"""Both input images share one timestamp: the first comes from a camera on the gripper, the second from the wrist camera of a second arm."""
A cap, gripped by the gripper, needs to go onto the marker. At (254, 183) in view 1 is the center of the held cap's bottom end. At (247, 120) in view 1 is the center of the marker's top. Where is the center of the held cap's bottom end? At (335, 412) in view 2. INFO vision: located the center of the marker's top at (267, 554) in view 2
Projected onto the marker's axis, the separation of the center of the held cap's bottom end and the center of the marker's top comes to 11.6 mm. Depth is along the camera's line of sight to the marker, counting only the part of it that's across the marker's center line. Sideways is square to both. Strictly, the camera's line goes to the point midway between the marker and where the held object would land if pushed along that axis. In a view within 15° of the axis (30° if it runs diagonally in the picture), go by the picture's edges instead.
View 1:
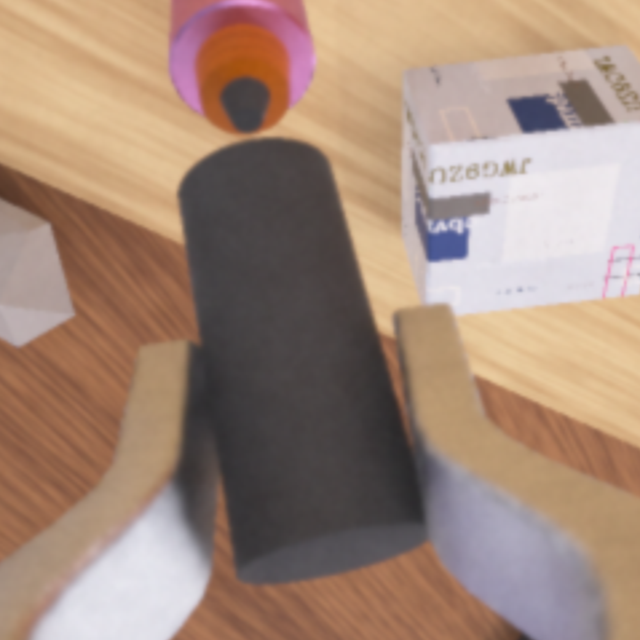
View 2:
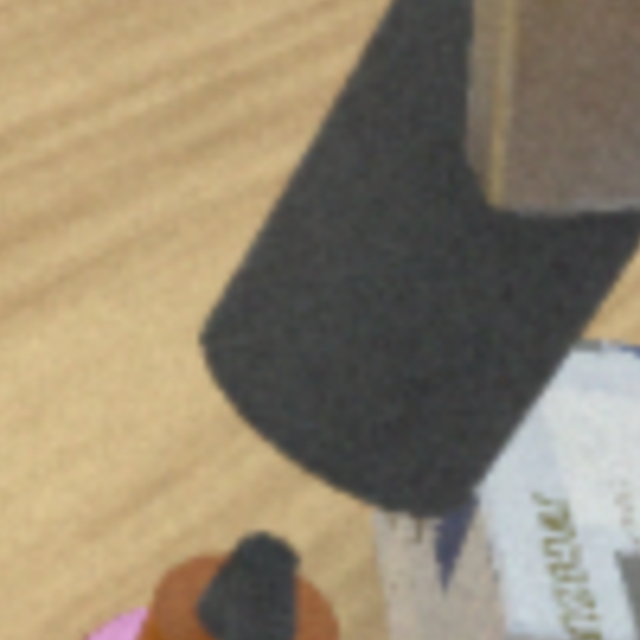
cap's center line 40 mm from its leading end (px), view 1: (326, 512)
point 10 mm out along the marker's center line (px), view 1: (251, 166)
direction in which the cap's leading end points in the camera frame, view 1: [-0.19, -0.80, 0.57]
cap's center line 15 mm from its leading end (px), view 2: (462, 213)
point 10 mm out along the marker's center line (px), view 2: (305, 431)
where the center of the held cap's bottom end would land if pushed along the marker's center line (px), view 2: (290, 555)
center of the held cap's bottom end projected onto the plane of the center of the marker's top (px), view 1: (249, 130)
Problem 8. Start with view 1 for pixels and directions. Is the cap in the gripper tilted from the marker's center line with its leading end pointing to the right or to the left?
left
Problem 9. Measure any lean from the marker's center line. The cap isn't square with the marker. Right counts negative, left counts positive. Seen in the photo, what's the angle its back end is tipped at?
-6°
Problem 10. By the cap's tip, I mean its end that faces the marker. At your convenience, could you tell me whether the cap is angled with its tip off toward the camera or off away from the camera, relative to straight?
Toward
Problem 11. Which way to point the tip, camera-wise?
Away from the camera.
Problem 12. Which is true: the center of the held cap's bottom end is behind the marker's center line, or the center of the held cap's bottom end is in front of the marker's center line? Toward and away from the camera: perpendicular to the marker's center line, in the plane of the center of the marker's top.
behind
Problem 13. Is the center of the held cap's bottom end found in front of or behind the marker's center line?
behind
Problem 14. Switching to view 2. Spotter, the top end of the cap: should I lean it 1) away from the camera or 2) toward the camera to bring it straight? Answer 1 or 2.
2
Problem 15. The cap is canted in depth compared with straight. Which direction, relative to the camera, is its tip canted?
Toward the camera
